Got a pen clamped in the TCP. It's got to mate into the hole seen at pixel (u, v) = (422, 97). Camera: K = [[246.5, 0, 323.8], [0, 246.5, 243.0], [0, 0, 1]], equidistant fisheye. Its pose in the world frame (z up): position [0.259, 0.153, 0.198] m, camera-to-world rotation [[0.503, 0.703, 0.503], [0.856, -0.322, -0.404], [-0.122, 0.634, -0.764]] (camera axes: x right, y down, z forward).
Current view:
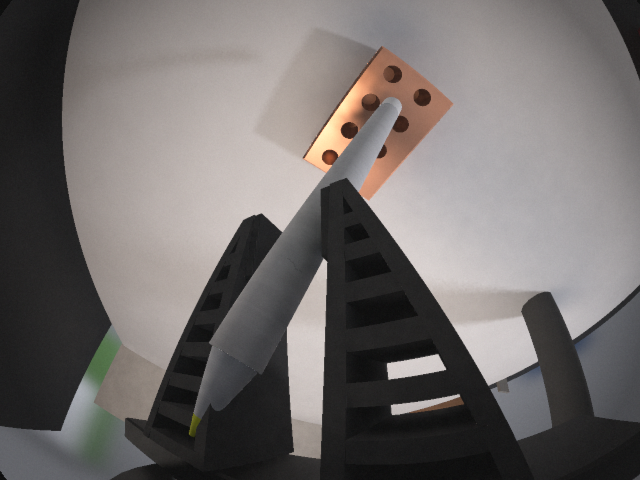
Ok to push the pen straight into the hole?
Not yet. Swing the pen's tail end 16° to the right and 10° toward the top of the picture, pivoting on its leading end. Move the pen 0.0233 m to the right and 0.0042 m toward the top of the picture. Then slide it straight in.

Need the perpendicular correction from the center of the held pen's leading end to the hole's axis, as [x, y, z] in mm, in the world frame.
[8.2, 22.2, 0.0]

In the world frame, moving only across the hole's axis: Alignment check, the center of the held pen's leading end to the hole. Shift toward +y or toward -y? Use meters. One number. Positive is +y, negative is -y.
0.0222

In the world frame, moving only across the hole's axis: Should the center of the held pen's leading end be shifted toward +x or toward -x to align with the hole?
+x

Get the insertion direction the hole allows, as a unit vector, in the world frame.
[0.00, 0.00, -1.00]

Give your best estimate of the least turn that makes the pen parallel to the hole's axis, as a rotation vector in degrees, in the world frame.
[-19, 0, 0]

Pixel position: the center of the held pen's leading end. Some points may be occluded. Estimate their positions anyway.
[392, 105]

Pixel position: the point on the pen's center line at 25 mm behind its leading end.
[382, 120]

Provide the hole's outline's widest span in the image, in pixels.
18

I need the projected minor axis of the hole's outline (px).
17

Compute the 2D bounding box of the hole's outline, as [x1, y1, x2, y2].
[413, 88, 431, 106]

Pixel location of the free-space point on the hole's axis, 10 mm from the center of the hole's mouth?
[426, 99]

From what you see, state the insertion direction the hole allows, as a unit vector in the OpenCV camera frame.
[0.12, -0.63, 0.76]

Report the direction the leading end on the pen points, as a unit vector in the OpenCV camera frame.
[0.39, -0.71, 0.59]

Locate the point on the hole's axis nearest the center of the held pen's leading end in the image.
[437, 104]

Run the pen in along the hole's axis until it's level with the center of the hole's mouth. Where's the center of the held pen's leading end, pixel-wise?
[385, 98]

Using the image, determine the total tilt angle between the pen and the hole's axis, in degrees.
19
